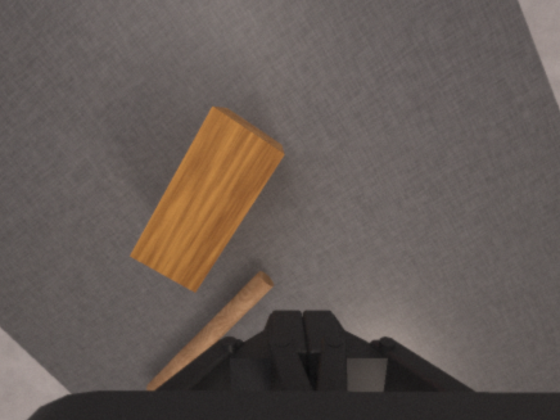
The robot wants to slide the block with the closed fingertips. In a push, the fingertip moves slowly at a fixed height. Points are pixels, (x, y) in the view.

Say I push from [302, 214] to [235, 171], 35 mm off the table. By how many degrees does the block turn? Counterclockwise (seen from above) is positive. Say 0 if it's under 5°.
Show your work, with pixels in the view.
In the view, it goes mostly left.
The center of mass is at [212, 195].
The push's line passes above the center of mass.
Pushing left, above the center of mass, turns it counterclockwise.
Answer: 41
